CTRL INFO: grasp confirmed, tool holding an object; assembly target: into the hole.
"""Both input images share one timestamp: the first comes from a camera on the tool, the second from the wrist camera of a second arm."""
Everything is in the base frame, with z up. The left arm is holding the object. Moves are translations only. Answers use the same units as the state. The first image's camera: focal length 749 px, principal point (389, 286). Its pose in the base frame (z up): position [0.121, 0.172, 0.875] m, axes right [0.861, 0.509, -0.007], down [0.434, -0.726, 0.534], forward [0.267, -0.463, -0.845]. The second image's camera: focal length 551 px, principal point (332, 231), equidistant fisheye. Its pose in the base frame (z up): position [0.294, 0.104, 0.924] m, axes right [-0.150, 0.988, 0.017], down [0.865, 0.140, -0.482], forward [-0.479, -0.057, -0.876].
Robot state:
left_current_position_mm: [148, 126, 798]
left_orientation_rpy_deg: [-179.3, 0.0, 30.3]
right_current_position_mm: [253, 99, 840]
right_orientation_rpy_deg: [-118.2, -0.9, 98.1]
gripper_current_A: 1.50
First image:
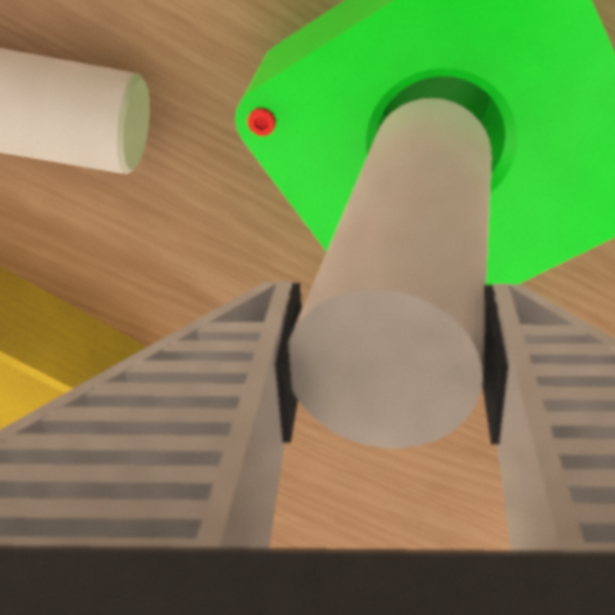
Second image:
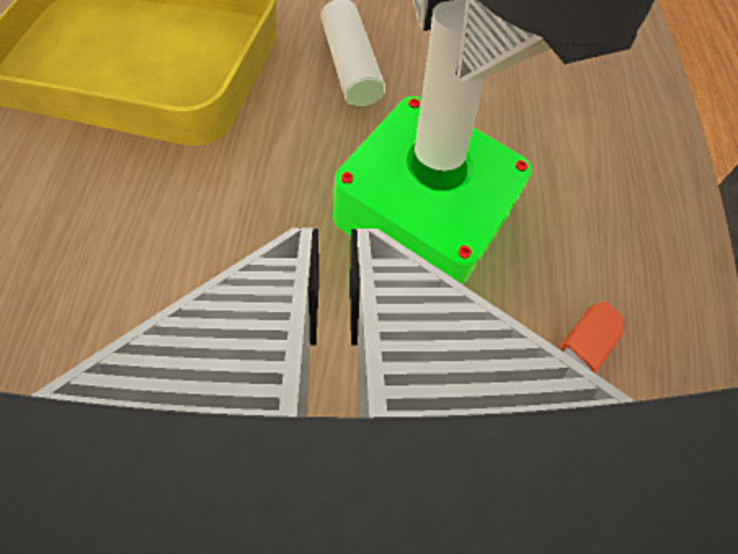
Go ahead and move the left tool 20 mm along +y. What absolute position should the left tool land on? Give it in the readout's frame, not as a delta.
[148, 146, 798]
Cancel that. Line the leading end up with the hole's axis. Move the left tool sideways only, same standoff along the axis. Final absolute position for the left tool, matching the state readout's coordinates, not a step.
[150, 127, 798]
